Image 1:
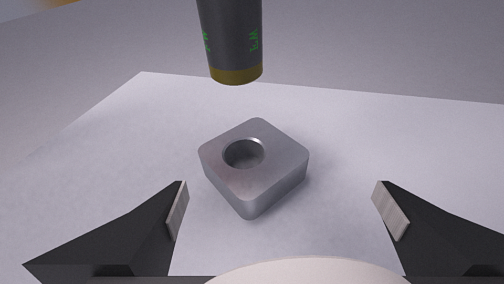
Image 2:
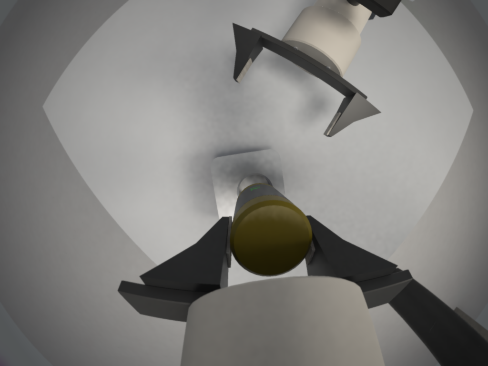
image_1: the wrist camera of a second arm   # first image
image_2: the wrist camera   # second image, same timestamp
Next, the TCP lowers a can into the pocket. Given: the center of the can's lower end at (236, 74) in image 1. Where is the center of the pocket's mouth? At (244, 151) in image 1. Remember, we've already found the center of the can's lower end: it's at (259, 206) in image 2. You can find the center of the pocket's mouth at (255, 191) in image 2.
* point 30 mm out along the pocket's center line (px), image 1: (241, 128)
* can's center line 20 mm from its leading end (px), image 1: (234, 46)
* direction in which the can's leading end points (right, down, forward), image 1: [0.04, 0.72, 0.69]
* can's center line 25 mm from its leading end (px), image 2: (262, 213)
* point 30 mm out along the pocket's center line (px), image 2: (256, 195)
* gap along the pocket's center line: 81.6 mm
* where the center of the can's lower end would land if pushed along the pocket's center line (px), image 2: (254, 191)
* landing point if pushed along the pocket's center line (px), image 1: (244, 151)
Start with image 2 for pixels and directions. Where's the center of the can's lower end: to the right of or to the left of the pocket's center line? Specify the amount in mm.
1.0 mm left
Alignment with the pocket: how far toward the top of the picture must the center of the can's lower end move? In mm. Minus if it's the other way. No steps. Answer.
+0.6
